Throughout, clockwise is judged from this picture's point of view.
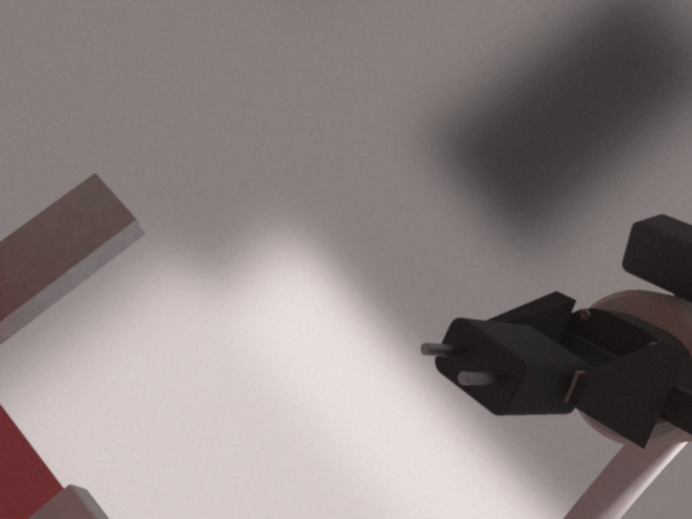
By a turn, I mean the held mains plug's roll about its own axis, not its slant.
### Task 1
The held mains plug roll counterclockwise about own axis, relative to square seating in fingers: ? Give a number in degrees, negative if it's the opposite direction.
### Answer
-4
